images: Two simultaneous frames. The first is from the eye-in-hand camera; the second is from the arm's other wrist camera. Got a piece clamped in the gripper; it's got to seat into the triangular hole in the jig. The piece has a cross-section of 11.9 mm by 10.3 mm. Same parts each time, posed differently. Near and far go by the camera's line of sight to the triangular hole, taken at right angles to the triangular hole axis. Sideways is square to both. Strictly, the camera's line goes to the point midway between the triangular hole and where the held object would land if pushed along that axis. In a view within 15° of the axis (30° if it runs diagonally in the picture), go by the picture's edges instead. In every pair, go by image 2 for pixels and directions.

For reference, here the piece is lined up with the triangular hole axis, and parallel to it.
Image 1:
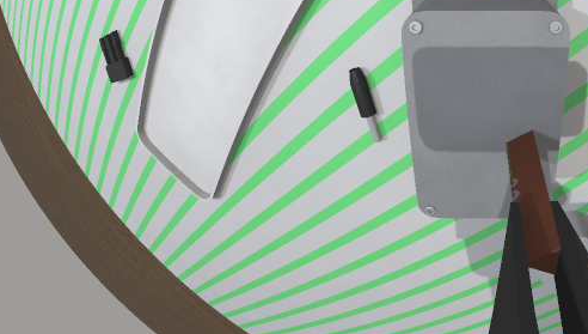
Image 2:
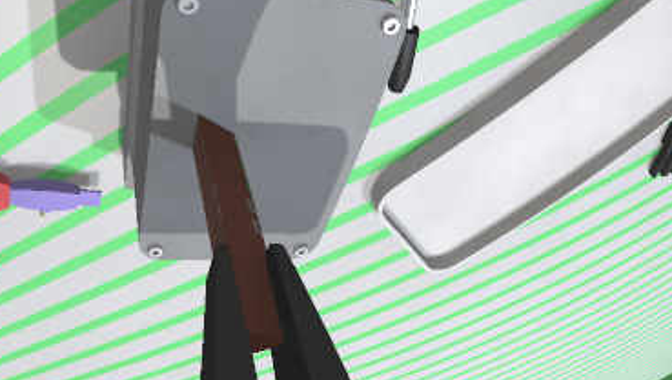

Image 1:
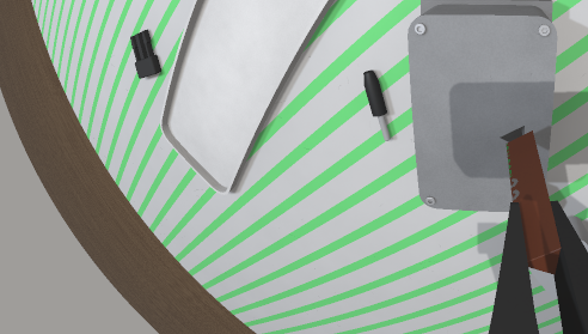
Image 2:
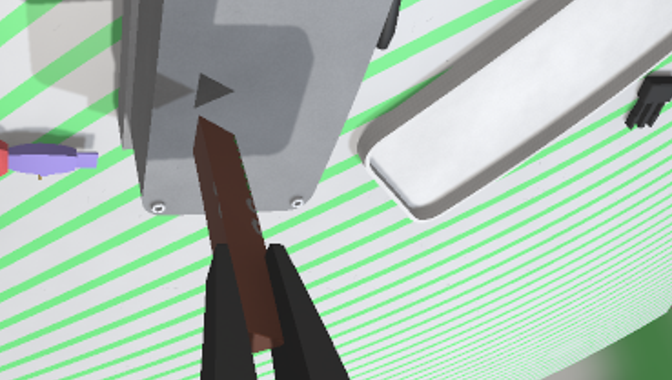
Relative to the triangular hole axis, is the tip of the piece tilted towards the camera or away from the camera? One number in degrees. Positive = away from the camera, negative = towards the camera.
5
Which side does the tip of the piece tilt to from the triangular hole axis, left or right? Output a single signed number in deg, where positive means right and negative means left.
2
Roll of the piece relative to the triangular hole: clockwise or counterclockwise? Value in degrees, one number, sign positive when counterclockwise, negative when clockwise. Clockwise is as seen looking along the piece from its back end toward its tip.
0
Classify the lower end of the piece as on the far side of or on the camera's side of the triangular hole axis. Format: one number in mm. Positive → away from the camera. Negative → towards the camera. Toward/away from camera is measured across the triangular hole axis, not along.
2.9
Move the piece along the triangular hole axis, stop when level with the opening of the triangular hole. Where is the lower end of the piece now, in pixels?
[199, 103]

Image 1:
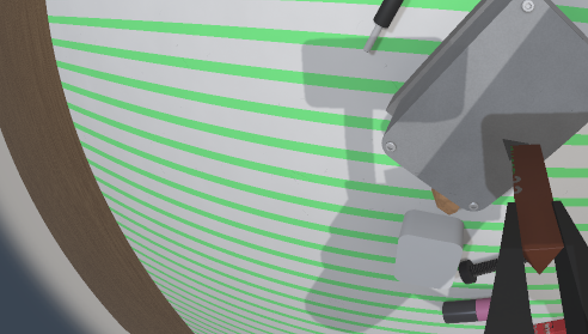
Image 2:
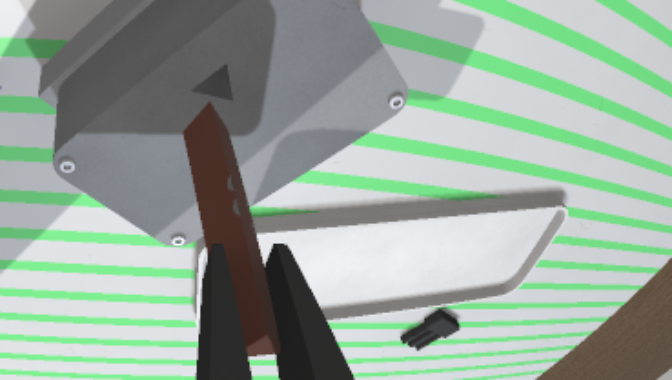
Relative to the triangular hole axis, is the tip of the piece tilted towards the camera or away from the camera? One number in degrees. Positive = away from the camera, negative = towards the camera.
-7
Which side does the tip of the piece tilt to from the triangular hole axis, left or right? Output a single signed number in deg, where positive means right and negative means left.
0
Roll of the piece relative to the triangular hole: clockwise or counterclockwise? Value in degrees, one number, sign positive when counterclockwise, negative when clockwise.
16
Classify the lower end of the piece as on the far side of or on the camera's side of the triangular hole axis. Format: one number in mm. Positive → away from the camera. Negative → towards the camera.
2.7
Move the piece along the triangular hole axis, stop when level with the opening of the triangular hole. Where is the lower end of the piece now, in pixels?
[200, 98]

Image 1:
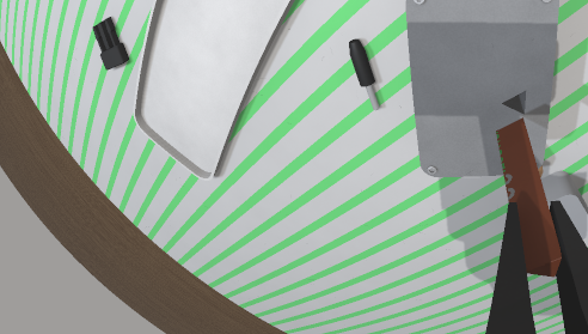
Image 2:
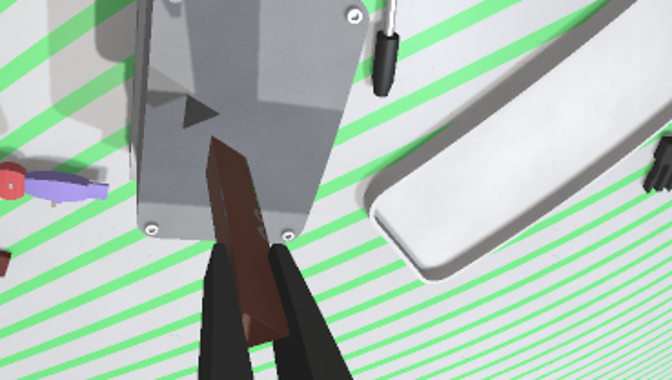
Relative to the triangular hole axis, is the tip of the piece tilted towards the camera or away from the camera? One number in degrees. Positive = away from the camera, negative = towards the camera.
5
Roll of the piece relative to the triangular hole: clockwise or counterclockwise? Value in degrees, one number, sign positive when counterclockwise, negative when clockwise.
0
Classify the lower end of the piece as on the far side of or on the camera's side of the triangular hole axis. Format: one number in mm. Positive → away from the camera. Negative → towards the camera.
1.4
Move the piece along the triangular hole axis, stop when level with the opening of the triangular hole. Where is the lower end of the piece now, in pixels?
[212, 113]

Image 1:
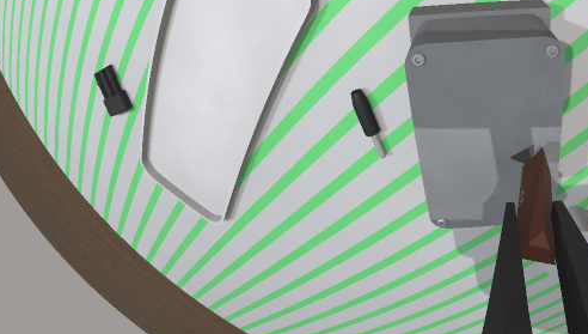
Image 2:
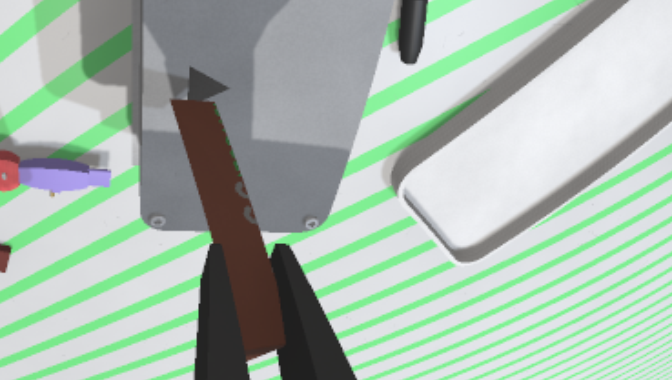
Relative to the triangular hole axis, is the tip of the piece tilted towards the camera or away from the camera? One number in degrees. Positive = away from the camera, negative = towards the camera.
-17
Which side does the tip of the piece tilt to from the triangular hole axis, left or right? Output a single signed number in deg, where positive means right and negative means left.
-8
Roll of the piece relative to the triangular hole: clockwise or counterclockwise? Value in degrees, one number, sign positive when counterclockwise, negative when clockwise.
16
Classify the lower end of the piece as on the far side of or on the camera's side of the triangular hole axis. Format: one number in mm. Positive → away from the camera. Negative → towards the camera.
0.9
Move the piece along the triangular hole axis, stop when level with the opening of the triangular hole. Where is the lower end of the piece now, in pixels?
[185, 93]
